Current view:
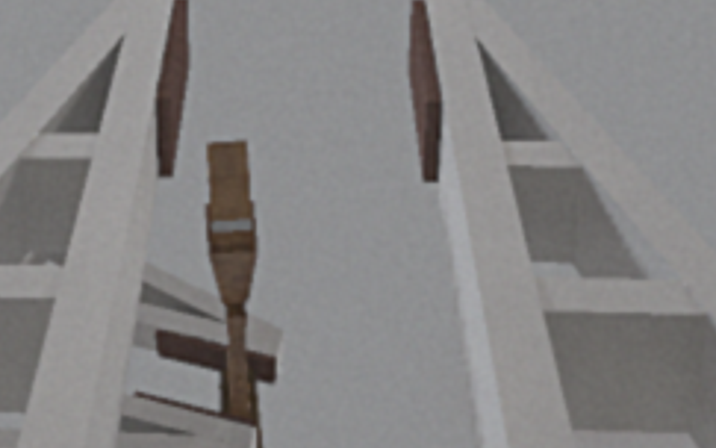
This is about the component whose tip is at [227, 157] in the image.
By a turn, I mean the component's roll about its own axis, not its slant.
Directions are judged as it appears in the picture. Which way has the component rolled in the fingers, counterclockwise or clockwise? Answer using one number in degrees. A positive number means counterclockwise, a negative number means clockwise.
19.1
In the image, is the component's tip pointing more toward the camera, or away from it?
Toward
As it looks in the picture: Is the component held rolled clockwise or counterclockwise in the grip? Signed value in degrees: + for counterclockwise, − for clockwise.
19.1
